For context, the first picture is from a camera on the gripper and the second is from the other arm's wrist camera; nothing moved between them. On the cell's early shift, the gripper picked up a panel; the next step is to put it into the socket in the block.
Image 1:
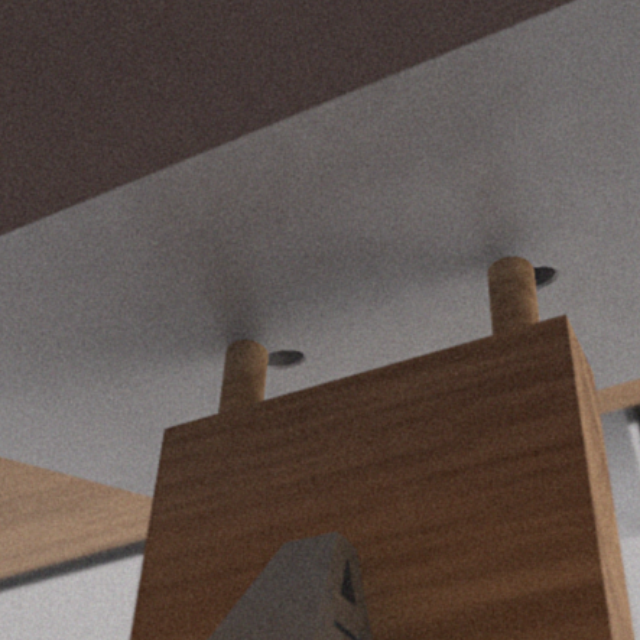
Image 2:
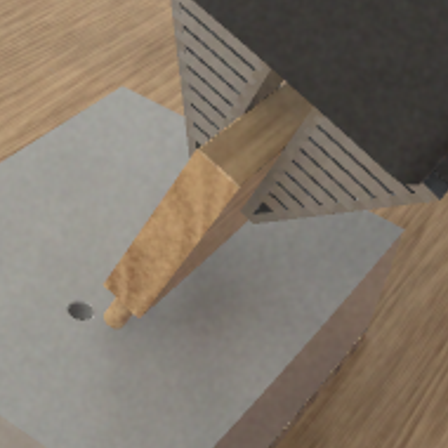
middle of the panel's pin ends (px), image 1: [372, 311]
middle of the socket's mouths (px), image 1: [401, 321]
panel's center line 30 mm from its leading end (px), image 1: [369, 512]
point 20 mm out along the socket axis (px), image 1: [426, 458]
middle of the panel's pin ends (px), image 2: [156, 283]
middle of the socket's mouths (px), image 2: [126, 273]
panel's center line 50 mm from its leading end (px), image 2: [249, 158]
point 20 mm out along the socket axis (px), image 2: [136, 213]
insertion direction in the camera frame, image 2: [-0.08, 0.79, 0.61]
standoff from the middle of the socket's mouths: 1 mm
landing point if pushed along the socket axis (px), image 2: [155, 287]
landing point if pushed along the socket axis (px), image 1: [370, 302]
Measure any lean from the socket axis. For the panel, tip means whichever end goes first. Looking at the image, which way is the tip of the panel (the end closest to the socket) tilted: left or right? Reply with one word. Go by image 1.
right
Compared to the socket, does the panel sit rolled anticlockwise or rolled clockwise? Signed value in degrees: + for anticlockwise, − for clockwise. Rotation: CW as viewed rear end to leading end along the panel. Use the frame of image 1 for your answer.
0.7
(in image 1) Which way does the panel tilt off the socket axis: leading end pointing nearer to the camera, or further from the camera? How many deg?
further, 17.3 degrees
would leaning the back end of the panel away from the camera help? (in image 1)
yes
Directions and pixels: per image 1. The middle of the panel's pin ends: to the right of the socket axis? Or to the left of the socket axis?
left
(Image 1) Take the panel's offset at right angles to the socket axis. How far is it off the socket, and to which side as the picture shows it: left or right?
4 mm to the left
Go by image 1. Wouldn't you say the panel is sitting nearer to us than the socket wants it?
Yes
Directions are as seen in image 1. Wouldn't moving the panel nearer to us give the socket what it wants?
No
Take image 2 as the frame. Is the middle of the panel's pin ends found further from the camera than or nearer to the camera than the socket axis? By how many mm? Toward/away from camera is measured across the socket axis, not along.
nearer, 3 mm
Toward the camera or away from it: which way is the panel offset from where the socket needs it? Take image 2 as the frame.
Toward
